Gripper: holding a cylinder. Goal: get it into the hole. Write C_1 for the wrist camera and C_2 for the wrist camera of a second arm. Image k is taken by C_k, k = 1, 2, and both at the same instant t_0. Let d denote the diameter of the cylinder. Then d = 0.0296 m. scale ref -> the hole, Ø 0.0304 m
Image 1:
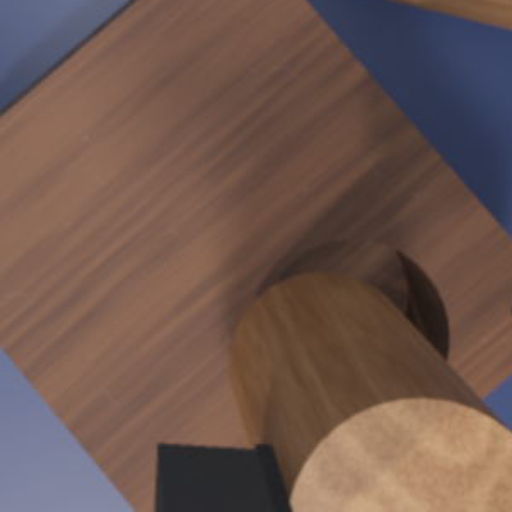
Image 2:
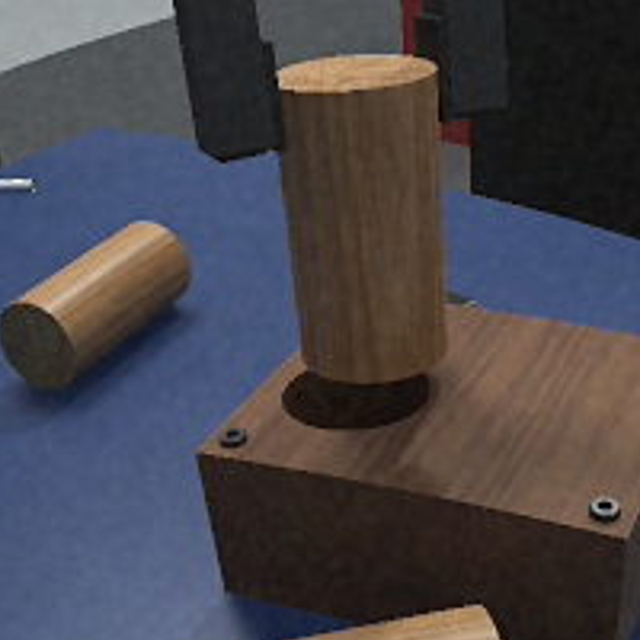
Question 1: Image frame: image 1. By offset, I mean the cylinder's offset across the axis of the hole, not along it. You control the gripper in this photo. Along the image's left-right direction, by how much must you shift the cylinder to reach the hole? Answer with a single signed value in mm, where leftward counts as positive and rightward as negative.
-6 mm
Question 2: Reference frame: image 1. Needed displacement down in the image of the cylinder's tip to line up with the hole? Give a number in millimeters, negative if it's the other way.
-3
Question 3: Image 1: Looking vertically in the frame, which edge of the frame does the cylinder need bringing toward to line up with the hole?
The top edge
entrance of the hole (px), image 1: [354, 335]
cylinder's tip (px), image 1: [323, 369]
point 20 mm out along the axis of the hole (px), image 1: [383, 374]
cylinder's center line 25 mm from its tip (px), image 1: [357, 427]
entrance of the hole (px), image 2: [355, 391]
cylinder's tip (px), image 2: [374, 348]
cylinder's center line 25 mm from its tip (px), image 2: [365, 236]
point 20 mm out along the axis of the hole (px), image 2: [347, 304]
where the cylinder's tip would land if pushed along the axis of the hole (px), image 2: [376, 377]
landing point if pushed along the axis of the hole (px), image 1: [315, 355]
